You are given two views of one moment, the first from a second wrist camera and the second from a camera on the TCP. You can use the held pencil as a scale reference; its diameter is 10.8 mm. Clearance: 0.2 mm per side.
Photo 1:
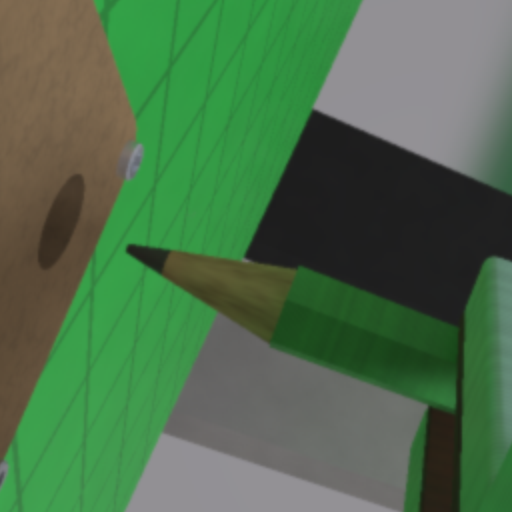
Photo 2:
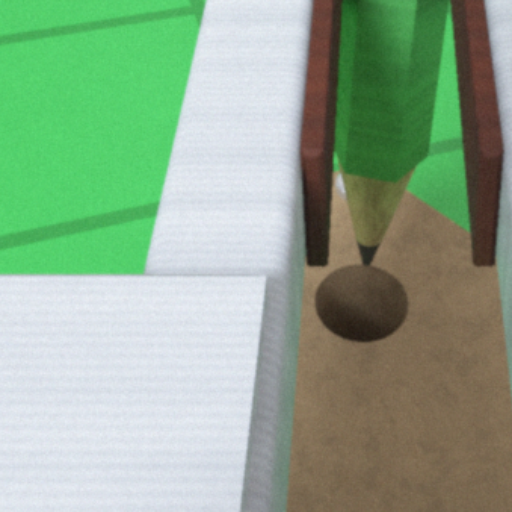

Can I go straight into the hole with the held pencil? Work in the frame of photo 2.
Yes. It's lined up and straight, so guide it straight in.
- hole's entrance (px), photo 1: [62, 222]
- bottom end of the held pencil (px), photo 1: [127, 248]
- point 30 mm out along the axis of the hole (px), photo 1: [322, 320]
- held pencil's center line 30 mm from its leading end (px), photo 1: [379, 343]
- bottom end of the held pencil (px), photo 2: [366, 262]
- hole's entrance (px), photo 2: [361, 301]
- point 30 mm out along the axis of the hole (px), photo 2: [380, 113]
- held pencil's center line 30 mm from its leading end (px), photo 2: [386, 61]
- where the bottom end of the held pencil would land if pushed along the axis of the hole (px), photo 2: [362, 302]
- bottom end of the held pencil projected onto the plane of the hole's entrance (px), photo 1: [61, 223]
